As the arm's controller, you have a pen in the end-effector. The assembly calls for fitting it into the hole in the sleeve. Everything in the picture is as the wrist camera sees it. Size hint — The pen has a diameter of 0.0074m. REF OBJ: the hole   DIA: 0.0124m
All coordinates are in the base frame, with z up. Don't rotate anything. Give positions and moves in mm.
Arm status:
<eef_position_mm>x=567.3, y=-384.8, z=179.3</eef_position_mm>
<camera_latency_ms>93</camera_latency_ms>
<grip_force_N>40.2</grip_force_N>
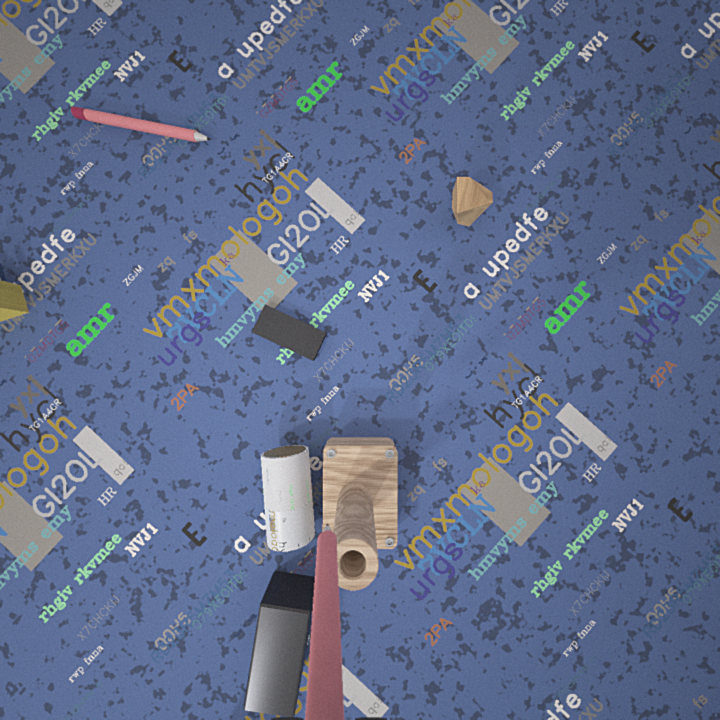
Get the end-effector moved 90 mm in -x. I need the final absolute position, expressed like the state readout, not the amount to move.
x=477.3, y=-384.8, z=179.3
